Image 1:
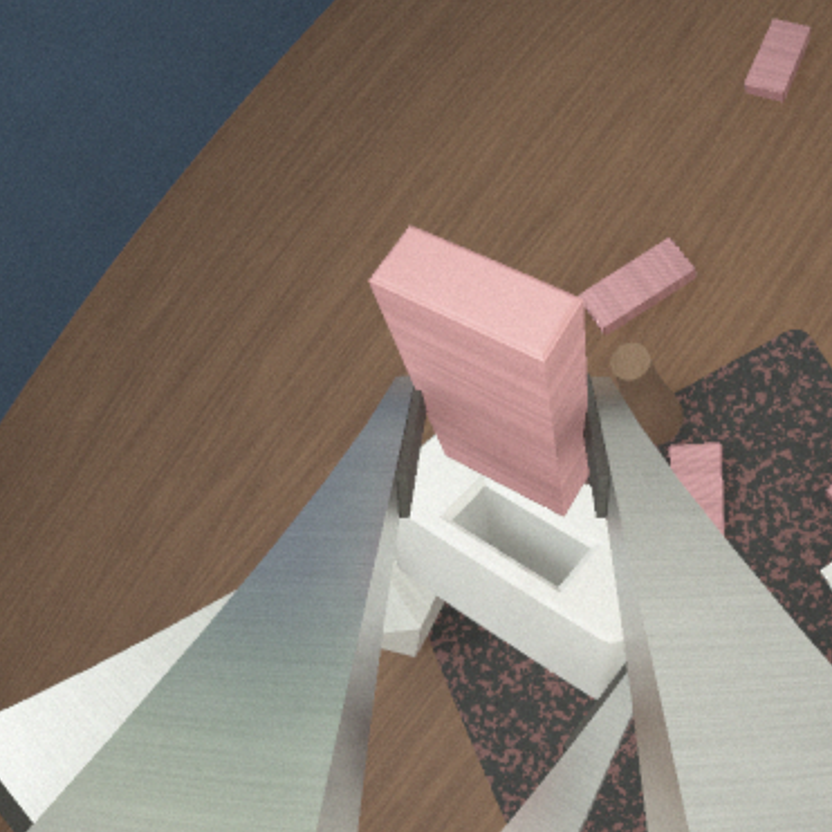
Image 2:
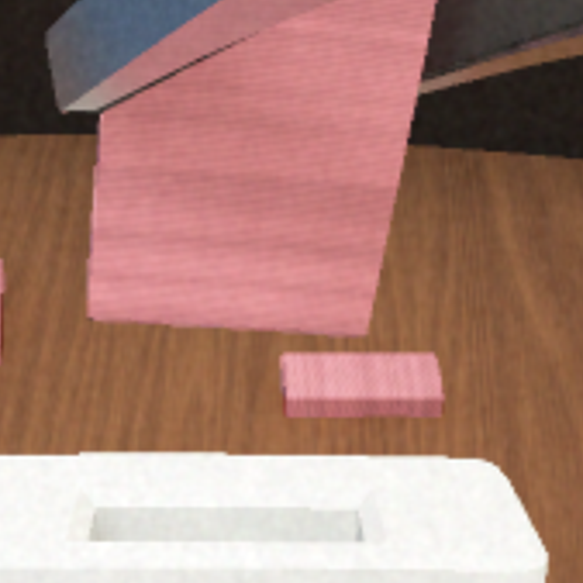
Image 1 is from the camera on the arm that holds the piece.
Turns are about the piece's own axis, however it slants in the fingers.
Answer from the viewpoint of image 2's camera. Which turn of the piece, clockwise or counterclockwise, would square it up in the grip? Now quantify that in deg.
counterclockwise, 30 degrees
